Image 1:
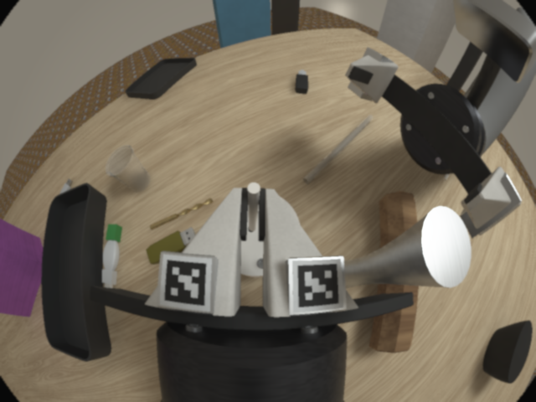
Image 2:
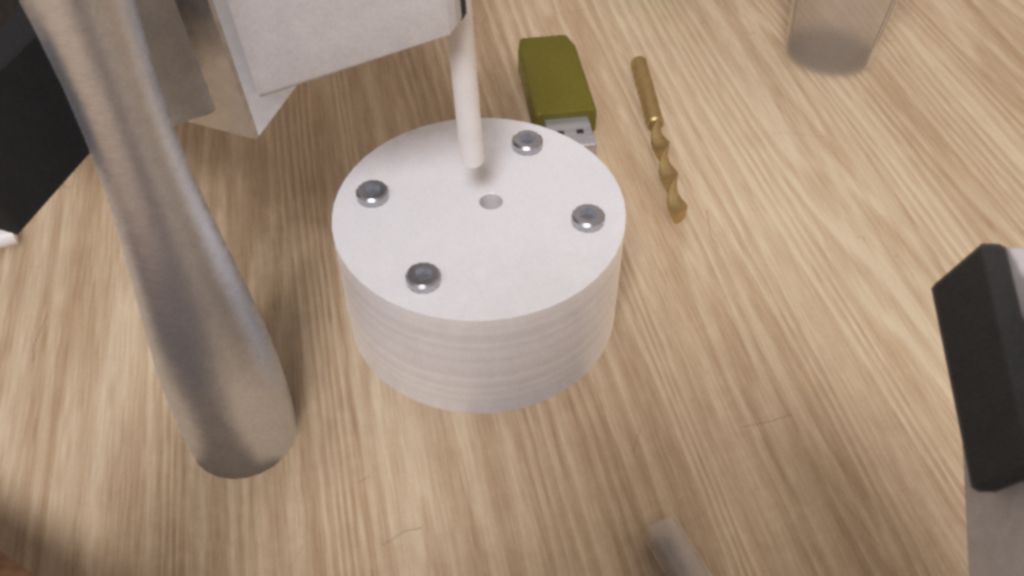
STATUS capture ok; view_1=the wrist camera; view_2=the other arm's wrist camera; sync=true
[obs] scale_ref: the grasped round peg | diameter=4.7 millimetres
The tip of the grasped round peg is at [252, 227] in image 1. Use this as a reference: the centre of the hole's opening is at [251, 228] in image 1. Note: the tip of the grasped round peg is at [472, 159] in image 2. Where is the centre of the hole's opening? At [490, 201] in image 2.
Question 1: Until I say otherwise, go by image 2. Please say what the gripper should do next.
Tilt the grasped round peg's tail end 2 degrees right and 5 degrees away from the camera, pivoting on its bottom. Shift the grasped round peg 3.5 mm right and 1.0 mm away from the camera. Then push it straight in.
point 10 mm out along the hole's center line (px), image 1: [249, 224]
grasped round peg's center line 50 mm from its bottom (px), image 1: [253, 190]
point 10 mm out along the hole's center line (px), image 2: [490, 164]
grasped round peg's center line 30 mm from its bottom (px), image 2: [460, 38]
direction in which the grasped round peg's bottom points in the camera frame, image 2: [0.03, 0.60, 0.80]
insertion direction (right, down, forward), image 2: [0.00, 0.67, 0.74]
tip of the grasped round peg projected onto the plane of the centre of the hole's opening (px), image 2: [474, 204]
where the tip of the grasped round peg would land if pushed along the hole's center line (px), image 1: [254, 232]
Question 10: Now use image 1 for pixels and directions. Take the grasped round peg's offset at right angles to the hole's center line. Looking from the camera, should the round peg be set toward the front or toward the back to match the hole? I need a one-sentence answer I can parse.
It should be set toward the back.
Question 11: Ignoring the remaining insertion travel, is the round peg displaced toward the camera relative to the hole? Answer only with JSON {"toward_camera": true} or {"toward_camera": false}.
{"toward_camera": true}
